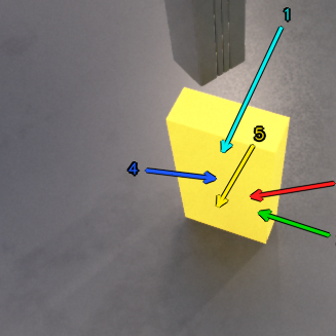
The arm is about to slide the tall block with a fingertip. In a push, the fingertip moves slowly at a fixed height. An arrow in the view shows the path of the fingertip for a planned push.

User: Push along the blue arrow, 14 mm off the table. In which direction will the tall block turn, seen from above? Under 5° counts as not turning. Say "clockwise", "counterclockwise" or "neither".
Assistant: clockwise
